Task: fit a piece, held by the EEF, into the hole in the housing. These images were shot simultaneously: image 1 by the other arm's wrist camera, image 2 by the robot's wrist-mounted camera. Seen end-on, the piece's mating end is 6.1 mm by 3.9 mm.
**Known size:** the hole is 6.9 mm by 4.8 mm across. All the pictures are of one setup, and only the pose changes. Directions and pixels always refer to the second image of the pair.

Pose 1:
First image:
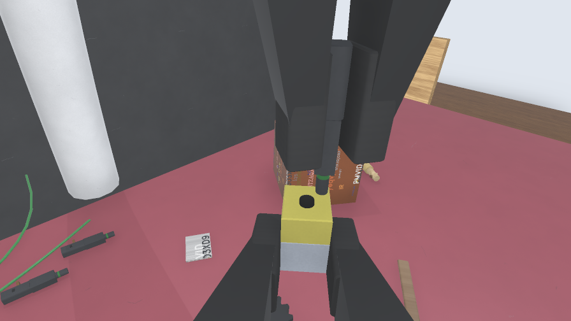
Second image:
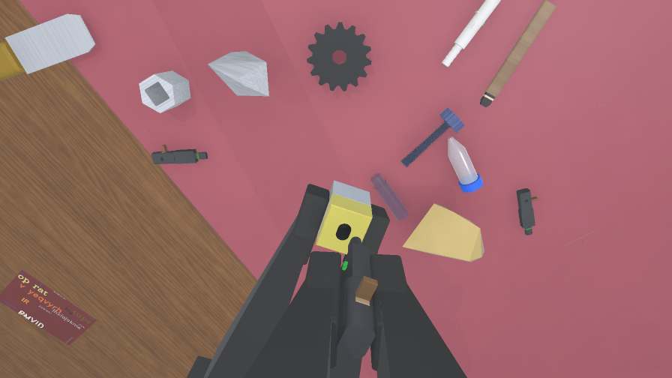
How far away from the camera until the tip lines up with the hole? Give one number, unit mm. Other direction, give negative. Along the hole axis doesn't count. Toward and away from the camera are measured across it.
-1.6
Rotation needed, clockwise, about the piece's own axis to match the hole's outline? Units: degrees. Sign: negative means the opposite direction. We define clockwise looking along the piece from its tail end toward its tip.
-2
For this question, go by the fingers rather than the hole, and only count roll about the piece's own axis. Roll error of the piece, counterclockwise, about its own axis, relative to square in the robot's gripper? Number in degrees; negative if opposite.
-19
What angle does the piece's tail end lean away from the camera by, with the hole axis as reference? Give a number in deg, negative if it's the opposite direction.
0
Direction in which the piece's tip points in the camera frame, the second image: [0.04, -0.38, 0.92]

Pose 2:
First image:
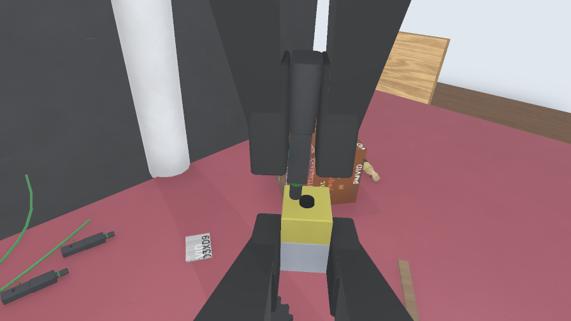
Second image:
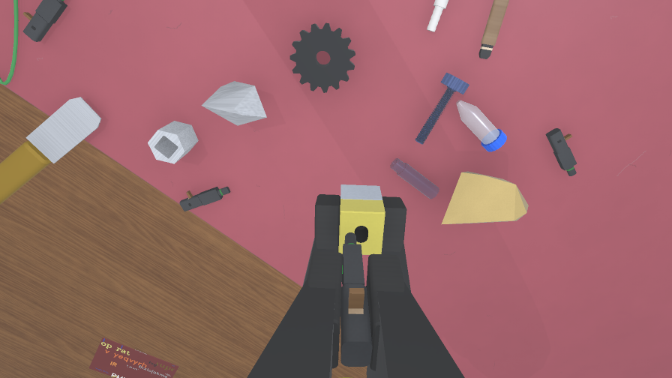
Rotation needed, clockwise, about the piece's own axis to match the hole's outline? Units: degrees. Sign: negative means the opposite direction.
0
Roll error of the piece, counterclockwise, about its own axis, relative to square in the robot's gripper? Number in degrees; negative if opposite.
0
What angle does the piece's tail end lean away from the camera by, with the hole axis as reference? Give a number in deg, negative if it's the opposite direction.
7
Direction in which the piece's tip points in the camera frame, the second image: [0.00, -0.51, 0.86]

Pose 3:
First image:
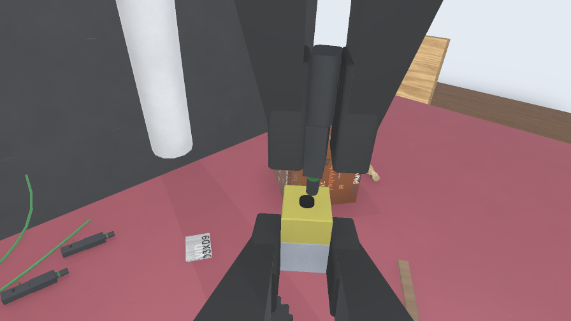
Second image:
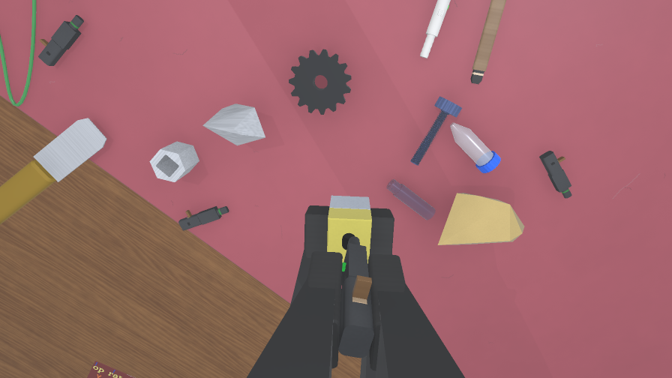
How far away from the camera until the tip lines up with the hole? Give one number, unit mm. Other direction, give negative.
1.3
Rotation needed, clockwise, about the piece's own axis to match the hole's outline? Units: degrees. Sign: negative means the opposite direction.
-10
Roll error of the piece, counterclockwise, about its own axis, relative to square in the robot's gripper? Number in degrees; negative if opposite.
-10
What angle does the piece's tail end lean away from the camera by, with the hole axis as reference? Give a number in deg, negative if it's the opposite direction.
4
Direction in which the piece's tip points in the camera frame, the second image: [0.03, -0.39, 0.92]

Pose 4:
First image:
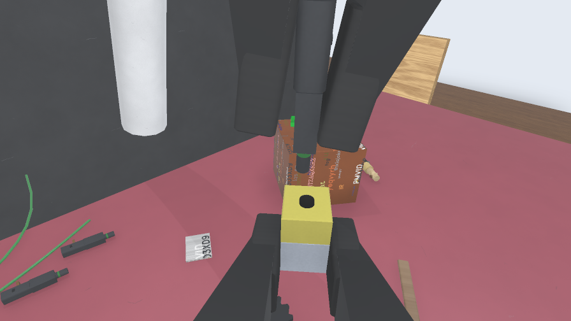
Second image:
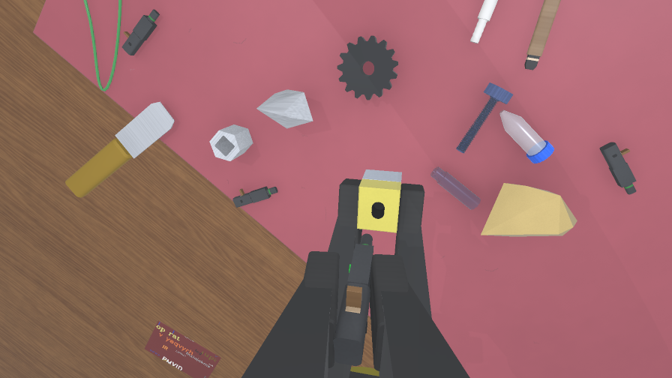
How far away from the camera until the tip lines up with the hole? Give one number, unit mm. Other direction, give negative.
-4.9
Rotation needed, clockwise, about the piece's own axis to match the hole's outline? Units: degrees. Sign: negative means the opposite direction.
-1
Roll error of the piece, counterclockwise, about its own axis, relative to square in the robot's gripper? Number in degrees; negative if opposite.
1
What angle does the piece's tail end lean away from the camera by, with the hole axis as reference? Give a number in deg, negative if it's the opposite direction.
9
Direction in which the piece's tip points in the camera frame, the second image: [0.18, -0.49, 0.85]
